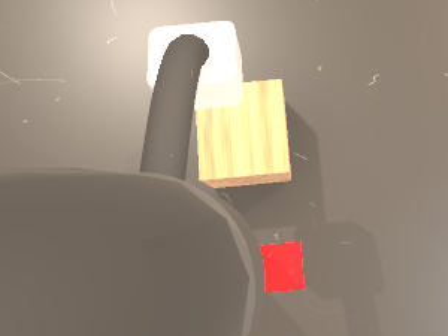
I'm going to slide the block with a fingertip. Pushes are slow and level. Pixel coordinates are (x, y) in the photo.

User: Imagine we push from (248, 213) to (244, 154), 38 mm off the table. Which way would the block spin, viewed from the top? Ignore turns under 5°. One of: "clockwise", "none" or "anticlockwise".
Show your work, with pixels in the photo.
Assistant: In the photo, it goes mostly up.
The center of mass is at (245, 136). Projected to the push's height, it's at (243, 132).
The push's line passes through the center of mass.
Pushing up, through the center of mass, slides it with almost no turn.
Answer: none
